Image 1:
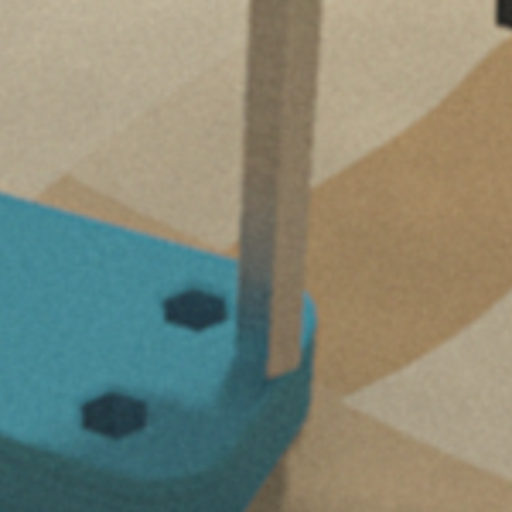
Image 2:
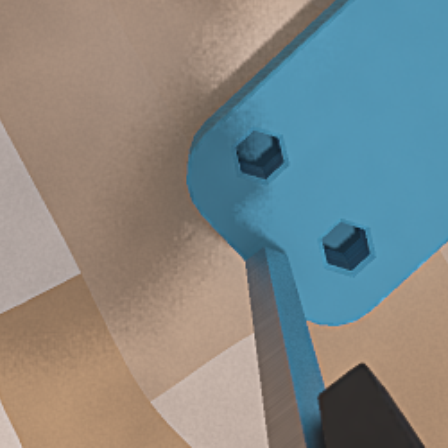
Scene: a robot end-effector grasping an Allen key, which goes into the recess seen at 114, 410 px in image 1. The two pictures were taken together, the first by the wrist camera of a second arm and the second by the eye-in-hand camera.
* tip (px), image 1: (266, 358)
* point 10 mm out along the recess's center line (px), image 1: (114, 352)
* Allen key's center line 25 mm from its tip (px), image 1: (274, 209)
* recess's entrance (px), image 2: (260, 155)
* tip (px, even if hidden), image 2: (267, 269)
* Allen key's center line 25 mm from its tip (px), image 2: (278, 319)
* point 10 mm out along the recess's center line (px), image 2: (263, 166)
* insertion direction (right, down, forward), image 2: [0.02, -0.04, 1.00]
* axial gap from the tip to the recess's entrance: 1.4 mm
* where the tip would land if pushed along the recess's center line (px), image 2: (267, 267)
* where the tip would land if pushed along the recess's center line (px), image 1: (265, 366)
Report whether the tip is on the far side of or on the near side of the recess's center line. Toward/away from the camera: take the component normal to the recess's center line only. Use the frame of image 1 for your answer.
far side
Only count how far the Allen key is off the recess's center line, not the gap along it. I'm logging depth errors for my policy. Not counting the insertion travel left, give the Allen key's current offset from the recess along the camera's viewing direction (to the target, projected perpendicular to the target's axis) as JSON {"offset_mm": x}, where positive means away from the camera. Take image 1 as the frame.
{"offset_mm": 10.1}
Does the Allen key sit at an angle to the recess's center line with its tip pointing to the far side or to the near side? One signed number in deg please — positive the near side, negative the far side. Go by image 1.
0
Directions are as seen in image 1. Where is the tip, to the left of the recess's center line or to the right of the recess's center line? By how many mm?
20.2 mm right
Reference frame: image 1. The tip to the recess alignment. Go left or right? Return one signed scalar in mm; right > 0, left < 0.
-20.2
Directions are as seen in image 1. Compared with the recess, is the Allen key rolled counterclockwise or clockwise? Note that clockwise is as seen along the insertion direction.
clockwise
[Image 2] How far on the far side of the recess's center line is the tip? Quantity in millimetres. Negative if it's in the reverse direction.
22.3
